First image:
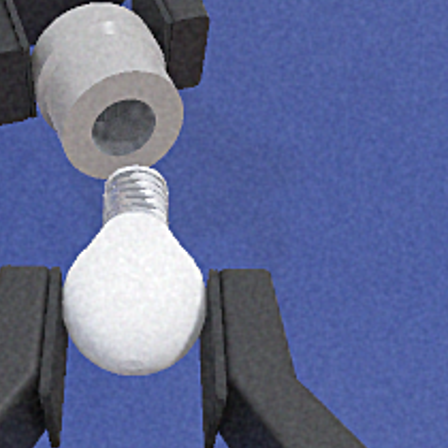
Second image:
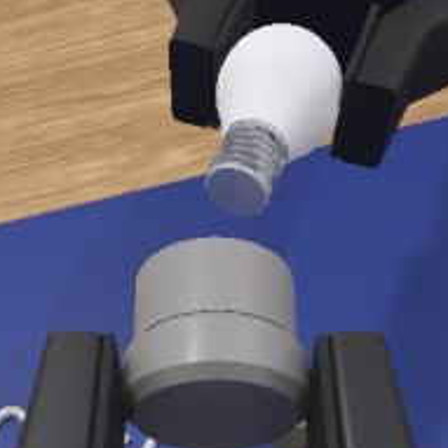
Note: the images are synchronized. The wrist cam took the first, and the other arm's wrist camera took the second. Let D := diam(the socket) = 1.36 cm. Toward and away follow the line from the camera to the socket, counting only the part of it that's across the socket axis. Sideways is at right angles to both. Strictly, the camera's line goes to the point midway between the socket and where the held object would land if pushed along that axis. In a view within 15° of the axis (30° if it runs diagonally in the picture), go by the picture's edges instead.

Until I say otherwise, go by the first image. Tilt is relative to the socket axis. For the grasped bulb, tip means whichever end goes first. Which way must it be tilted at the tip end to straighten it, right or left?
left
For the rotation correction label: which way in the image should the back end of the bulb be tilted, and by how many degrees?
Right, 19°
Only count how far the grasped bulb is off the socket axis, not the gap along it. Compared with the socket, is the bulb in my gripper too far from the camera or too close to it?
It's too close to the camera.
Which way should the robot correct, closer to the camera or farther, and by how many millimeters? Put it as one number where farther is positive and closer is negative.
+3 mm
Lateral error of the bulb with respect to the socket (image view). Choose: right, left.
Left
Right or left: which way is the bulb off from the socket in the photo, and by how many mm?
Left, 3 mm
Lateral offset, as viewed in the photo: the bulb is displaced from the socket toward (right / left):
Left
